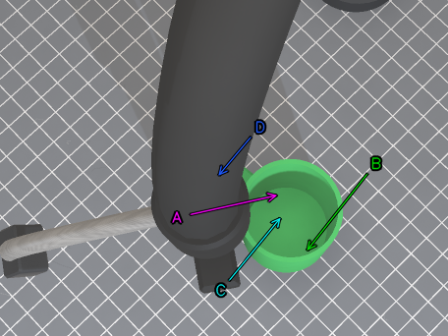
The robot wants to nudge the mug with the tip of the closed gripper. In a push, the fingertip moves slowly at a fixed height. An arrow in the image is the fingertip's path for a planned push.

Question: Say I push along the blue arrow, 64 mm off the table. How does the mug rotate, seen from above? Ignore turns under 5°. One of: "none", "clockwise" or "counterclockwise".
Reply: counterclockwise
